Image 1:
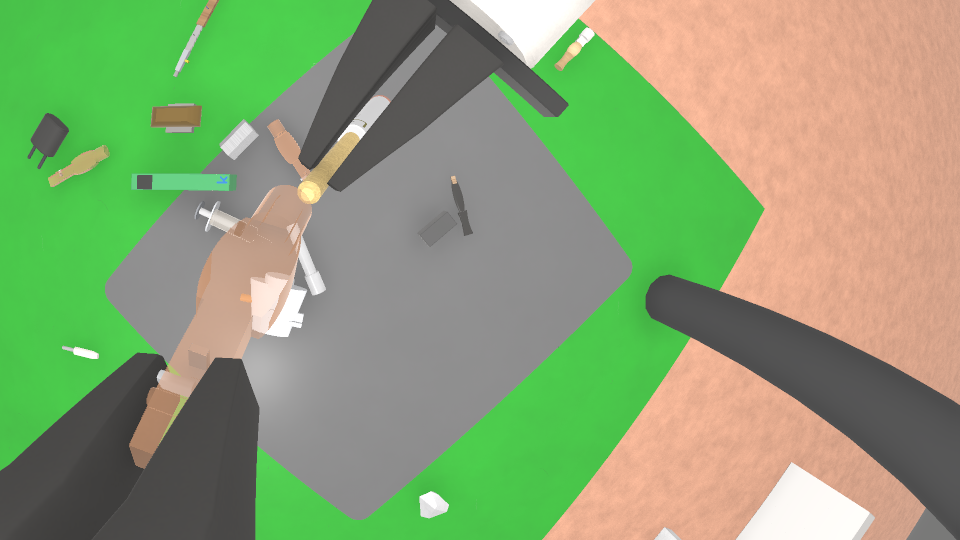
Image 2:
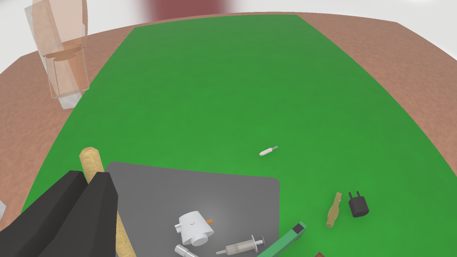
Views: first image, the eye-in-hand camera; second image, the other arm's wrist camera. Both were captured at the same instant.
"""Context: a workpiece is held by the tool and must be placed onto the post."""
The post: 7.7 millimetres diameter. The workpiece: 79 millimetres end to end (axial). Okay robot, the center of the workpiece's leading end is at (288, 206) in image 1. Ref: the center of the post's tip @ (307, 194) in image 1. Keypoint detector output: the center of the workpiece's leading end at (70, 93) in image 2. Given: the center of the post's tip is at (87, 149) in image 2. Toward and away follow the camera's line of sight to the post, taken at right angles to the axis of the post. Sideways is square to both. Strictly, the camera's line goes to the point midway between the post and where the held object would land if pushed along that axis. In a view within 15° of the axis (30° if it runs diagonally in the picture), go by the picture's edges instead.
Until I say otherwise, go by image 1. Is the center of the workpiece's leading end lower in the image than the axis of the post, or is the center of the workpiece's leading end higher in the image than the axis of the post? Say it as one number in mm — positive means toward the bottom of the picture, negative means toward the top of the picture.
-5
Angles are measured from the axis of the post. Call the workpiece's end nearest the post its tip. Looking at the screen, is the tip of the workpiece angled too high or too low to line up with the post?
Too high
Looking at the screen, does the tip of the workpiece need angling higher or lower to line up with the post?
Lower
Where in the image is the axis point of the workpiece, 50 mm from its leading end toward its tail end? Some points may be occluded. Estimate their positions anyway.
(217, 339)
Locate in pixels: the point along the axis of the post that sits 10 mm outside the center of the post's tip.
(297, 207)
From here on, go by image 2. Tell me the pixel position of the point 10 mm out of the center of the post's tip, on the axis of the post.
(80, 122)
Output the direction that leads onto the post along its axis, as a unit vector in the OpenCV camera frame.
[0.10, 0.95, 0.30]
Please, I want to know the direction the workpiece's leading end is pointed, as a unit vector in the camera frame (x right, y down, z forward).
[0.18, 0.96, 0.22]
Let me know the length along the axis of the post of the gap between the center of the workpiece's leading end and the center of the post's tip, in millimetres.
21 mm
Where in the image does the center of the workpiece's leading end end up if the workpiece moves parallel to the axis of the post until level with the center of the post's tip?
(85, 153)
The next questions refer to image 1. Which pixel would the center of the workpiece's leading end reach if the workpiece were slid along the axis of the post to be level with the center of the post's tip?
(310, 179)
